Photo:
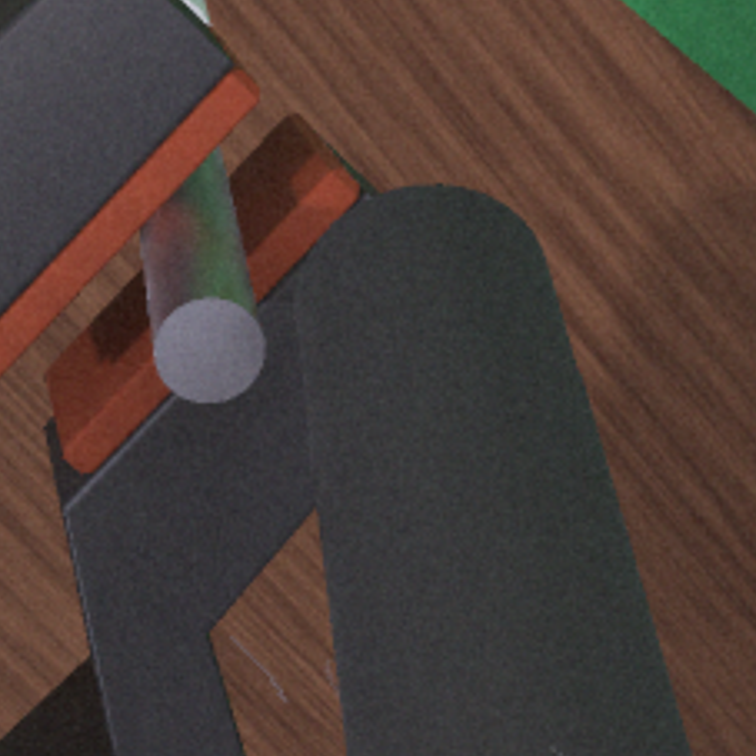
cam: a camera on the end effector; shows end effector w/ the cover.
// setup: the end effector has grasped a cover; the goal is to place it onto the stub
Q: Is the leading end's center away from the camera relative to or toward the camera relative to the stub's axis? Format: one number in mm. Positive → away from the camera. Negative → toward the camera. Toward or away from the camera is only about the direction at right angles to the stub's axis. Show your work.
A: Leading end at [421, 296], stub at [209, 351]
Gap along the axis ≈ 2.3 mm
Pushed straight on, it lands at [414, 279]
Its miss has a component of 9.8 px toward the camera
Scale that way ≈ 20.58 px/mm
Offset = 9.8 / 20.58 = 0.5 mm
So: -0.5
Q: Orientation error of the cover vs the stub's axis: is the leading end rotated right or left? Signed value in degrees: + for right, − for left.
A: 4
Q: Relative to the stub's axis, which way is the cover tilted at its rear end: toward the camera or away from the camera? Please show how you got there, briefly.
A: If it were straight, the cover would be seen about 21° from end-on
It's seen about 30° from end-on
Its rear end leans 30 - 21 = 9° away from the camera, so its leading end points toward the camera
So: away
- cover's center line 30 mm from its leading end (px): [507, 719]
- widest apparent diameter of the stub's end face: 111 px
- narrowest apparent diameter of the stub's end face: 104 px
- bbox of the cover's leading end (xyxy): [294, 181, 549, 404]
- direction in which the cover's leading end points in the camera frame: [0.01, -0.63, 0.77]
